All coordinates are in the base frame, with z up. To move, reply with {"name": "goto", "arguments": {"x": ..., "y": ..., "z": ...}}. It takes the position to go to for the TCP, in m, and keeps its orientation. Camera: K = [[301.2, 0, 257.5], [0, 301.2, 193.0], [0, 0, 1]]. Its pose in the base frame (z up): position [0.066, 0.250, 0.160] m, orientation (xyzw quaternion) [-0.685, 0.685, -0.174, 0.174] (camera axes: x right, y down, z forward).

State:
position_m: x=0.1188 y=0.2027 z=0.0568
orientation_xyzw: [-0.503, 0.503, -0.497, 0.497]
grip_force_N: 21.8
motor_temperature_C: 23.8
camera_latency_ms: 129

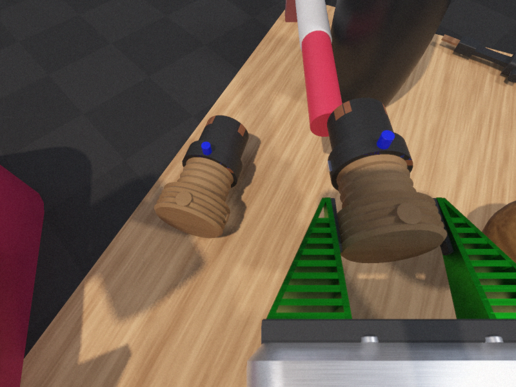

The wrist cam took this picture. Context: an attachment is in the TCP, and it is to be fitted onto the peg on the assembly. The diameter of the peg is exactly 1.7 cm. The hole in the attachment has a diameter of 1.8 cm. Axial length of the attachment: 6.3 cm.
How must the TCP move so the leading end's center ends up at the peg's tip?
{"name": "goto", "arguments": {"x": 0.1213, "y": 0.2140, "z": 0.0496}}

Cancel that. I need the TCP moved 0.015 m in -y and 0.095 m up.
{"name": "goto", "arguments": {"x": 0.1188, "y": 0.1877, "z": 0.1518}}
